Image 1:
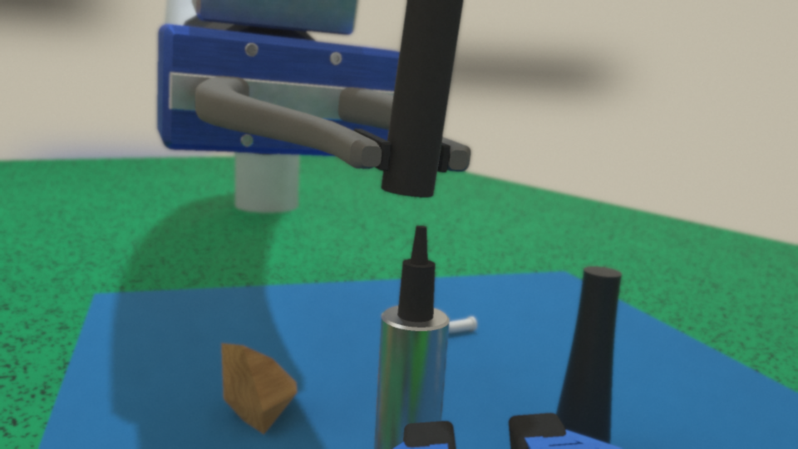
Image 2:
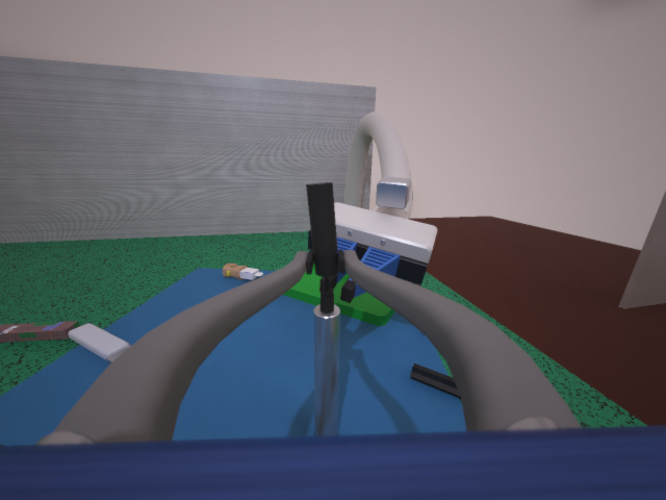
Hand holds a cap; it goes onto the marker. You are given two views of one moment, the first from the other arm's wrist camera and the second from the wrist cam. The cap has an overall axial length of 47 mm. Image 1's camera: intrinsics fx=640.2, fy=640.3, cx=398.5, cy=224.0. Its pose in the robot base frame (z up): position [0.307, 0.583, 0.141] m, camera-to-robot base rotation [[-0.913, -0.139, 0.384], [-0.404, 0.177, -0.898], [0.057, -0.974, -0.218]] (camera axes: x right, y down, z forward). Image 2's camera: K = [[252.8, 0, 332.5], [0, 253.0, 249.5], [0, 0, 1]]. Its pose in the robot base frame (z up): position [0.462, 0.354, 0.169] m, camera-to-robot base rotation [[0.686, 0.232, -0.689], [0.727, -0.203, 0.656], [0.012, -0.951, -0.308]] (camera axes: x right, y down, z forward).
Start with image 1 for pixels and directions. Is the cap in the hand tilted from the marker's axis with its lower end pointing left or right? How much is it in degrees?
Left, 5 degrees

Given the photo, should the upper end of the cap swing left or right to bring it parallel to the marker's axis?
Left
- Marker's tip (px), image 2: (327, 276)
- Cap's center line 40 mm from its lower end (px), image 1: (431, 24)

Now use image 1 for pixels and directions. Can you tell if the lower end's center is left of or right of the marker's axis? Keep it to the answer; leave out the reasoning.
Left

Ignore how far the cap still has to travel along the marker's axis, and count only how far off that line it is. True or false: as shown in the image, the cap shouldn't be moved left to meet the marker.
True
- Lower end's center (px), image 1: (407, 192)
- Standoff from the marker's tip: 7 mm
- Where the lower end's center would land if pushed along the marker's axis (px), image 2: (327, 283)

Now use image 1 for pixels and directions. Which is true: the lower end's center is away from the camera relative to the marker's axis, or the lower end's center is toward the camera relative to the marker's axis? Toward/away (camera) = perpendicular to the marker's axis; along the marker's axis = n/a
Away

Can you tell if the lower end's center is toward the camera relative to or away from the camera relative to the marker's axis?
Away
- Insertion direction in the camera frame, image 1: [-0.06, 0.97, 0.22]
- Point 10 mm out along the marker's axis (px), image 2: (327, 260)
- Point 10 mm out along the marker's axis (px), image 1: (424, 184)
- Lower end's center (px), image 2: (327, 272)
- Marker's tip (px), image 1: (421, 226)
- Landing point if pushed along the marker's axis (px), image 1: (405, 218)
